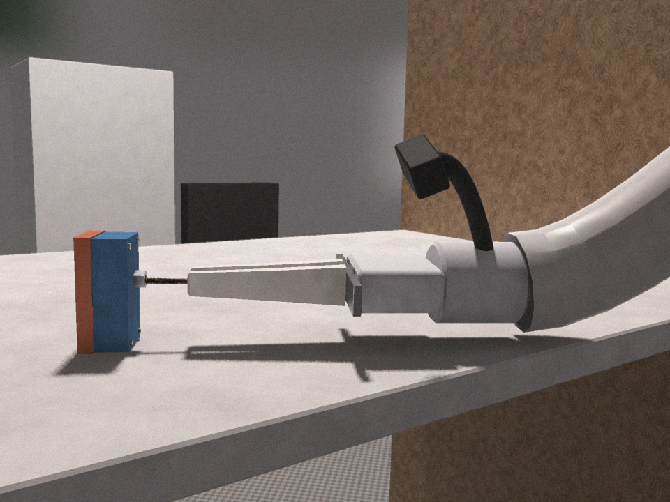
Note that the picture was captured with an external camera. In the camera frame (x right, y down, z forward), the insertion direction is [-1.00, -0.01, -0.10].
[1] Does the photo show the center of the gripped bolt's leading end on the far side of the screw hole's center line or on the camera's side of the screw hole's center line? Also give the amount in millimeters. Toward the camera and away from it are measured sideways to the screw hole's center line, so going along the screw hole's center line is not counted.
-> Can't tell exactly from this view: somewhere between 5.0 mm to the camera's side and 11.0 mm to the far side. I'd look again from closer, or from another side.

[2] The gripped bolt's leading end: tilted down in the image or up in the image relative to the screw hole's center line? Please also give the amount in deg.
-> 0 degrees

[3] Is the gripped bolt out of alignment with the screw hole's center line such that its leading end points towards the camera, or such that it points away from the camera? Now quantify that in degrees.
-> Hard to tell from this view: somewhere between 21 degrees towards and 10 degrees away. A closer look or another angle would help.

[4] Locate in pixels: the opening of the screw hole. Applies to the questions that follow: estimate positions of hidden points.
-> (145, 278)

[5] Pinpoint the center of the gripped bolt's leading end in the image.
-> (146, 280)

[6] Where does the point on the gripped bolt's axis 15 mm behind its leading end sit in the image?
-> (167, 281)

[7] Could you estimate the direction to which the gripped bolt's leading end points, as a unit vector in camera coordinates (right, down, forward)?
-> [-0.99, -0.02, -0.13]

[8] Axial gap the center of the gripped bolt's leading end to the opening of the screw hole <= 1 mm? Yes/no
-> yes

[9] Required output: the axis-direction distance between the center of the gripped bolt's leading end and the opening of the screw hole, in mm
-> 0.2

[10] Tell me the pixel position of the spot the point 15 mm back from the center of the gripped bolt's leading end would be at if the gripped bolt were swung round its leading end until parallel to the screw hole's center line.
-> (167, 281)

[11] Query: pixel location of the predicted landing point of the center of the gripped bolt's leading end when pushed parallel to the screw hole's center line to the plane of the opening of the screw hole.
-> (145, 280)
